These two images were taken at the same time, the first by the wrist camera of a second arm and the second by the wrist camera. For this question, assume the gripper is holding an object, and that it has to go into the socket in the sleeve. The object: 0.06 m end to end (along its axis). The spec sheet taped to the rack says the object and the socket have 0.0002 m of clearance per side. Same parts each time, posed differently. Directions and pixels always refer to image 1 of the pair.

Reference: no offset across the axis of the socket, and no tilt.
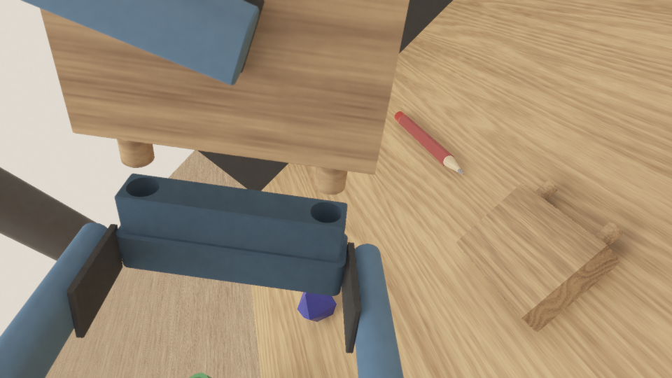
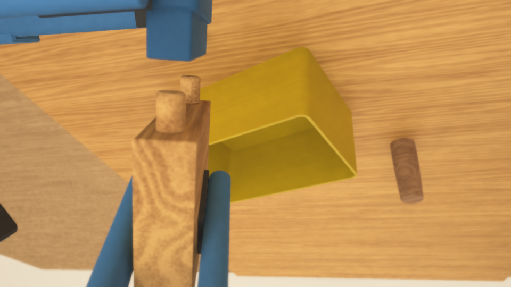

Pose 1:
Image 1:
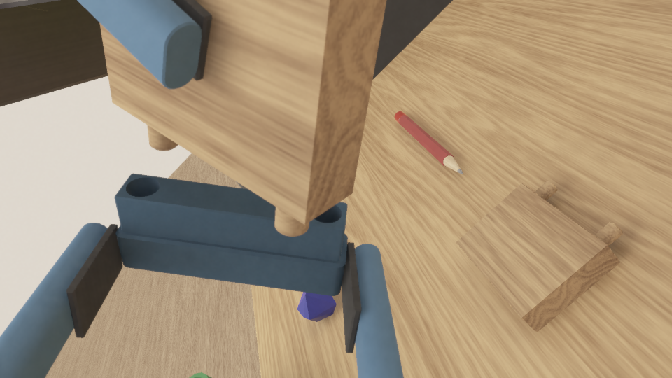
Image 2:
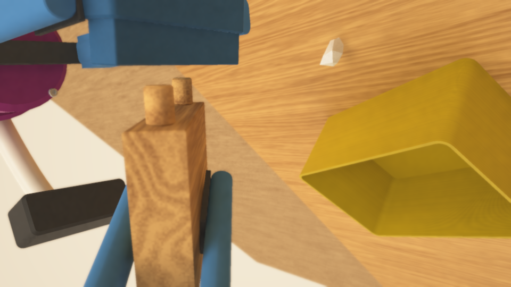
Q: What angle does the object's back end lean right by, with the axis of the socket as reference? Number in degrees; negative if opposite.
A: +1

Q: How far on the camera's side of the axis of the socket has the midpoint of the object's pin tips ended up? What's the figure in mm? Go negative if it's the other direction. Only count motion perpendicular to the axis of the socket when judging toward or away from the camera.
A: -1

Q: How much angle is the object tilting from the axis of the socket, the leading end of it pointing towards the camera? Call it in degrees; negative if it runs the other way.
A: +3

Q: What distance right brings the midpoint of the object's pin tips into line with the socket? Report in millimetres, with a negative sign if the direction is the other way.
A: +3
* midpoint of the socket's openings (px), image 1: (234, 199)
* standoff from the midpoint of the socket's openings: 5 mm

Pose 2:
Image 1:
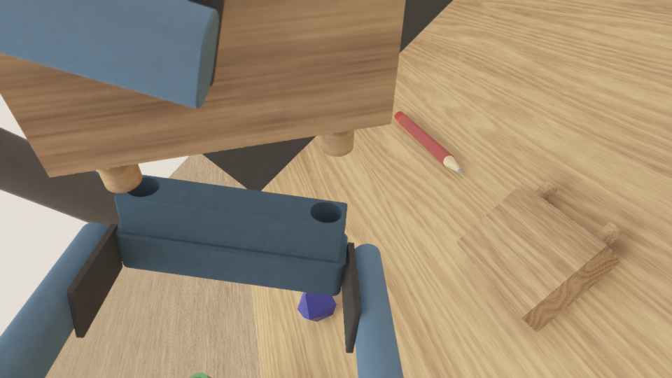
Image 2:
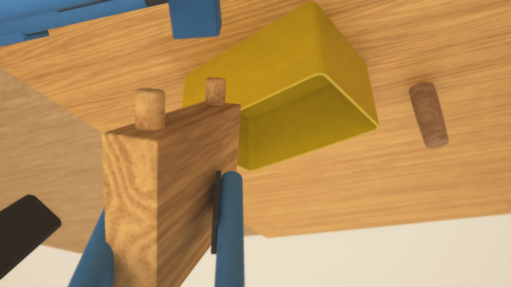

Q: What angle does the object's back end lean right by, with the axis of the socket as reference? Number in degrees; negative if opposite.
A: -7

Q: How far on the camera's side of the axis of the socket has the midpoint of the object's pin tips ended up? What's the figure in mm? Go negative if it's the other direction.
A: +7

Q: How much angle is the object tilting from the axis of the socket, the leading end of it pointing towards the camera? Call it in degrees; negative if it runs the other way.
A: -7

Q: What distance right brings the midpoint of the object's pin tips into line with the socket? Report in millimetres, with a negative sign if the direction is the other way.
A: 0
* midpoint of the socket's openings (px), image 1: (234, 199)
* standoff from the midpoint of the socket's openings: 16 mm

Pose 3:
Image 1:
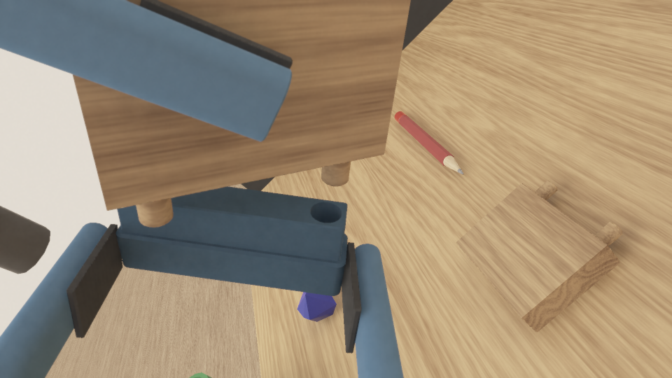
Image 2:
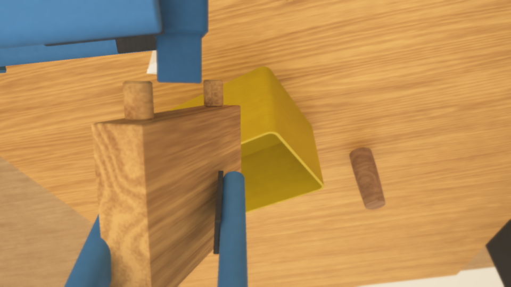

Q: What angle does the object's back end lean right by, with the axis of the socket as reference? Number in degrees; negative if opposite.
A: -1

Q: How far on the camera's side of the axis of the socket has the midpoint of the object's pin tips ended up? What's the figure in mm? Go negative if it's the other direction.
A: 0

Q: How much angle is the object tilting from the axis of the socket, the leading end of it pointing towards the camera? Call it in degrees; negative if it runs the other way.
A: +2

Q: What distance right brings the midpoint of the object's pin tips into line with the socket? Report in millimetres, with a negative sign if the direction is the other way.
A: -4
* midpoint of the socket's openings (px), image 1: (234, 199)
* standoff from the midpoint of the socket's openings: 0 mm

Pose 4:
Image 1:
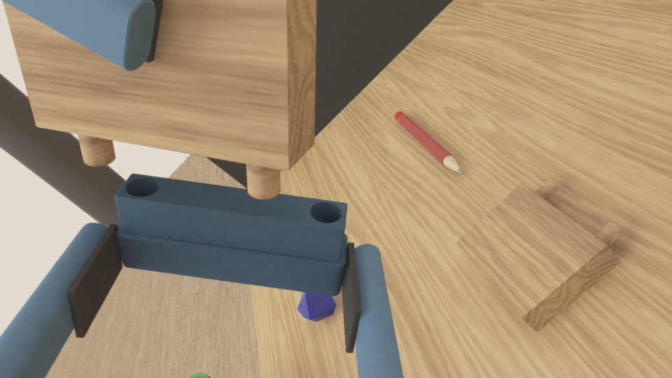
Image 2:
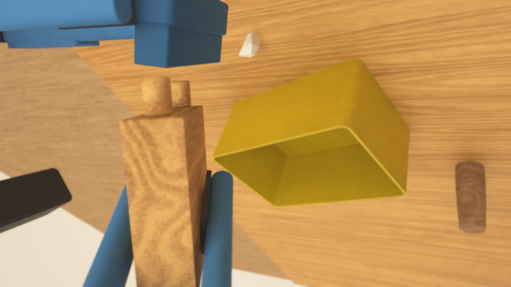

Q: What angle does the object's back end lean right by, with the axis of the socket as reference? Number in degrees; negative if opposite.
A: -1

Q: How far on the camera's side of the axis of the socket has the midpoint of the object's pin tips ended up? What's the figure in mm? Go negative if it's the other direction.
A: -5

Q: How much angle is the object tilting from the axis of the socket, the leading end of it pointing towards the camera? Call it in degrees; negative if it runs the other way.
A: +11

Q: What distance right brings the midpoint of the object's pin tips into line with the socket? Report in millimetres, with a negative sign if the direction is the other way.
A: +13
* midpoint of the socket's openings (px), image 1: (234, 199)
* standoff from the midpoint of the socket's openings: 5 mm

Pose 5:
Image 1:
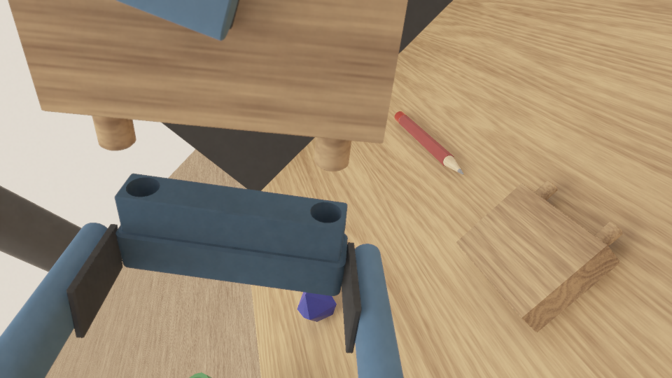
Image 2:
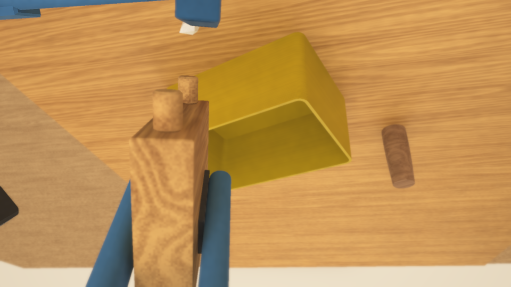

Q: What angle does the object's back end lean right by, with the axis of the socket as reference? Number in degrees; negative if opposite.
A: -1

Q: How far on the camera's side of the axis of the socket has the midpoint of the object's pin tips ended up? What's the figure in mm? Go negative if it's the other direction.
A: +6

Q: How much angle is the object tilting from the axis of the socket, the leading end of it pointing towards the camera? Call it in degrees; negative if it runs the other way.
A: +2

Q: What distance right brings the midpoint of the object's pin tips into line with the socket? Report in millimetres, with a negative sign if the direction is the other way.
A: +2
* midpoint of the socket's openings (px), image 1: (234, 199)
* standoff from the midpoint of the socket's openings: 18 mm
